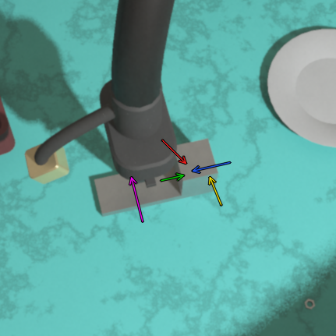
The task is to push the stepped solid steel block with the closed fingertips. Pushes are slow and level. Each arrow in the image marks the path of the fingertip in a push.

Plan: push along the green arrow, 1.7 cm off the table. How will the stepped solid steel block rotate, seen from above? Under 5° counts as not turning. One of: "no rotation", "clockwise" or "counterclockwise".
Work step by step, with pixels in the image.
The push goes from (161, 180) to (183, 175).
In the image, it goes mostly right.
The center of mass is at (176, 175).
The push's line passes through the center of mass.
Pushing right, through the center of mass, slides it with almost no turn.
Answer: no rotation
